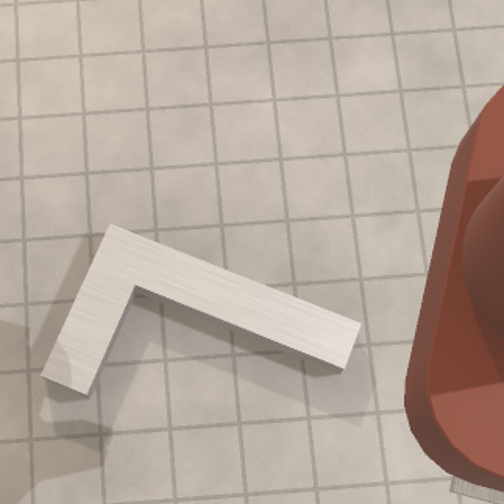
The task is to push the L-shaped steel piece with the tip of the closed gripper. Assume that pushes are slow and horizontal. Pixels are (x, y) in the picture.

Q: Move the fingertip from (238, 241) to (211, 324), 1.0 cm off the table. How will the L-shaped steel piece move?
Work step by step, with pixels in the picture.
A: In the picture, it goes mostly down.
The center of mass is at (183, 309).
The push's line passes right of the center of mass.
Pushing down, right of the center of mass, turns it clockwise.
Answer: It slides, and turns clockwise by about 20° (seen from above).
